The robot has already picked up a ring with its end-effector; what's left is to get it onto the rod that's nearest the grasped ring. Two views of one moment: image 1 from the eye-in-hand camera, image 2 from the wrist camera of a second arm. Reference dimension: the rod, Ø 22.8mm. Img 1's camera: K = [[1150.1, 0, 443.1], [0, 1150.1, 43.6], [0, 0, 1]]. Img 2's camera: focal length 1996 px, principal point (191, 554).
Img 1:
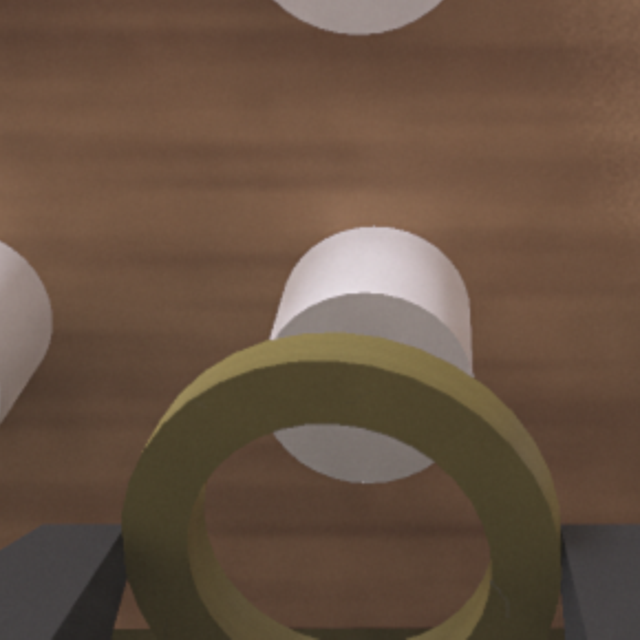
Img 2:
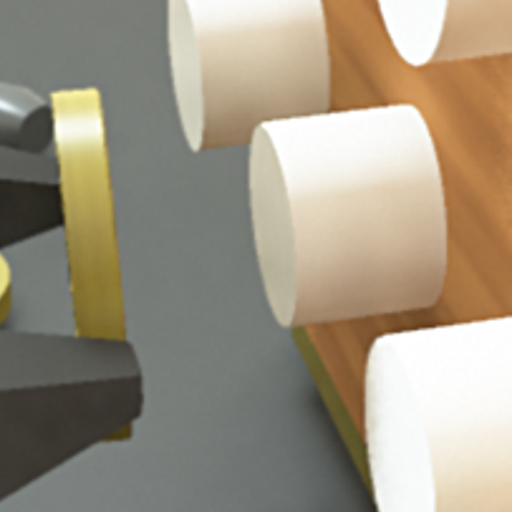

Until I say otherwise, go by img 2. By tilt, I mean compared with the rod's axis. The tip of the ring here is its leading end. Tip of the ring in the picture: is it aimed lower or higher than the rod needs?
lower
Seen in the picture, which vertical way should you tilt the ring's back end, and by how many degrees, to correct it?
Down, 2°
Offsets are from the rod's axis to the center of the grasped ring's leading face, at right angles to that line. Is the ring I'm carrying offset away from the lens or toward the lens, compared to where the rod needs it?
It's offset away from the lens.
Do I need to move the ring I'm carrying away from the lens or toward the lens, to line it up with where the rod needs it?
I need to move it toward the lens.
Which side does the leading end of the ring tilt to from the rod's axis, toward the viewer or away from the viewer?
toward
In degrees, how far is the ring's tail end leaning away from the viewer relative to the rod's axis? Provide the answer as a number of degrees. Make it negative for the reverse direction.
+5
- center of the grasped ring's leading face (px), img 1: (347, 522)
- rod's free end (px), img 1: (366, 390)
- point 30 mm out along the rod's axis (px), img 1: (342, 589)
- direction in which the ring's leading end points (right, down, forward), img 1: [0.10, -0.25, 0.96]
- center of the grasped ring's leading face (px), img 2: (114, 266)
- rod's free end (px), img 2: (272, 226)
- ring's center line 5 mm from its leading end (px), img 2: (70, 271)
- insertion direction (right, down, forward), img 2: [0.98, -0.16, 0.13]
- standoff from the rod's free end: 18.2 mm
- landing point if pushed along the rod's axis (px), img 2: (271, 245)
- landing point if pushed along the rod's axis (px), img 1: (361, 411)
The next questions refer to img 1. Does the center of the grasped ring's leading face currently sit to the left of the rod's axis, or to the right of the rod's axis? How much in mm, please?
0.3 mm left
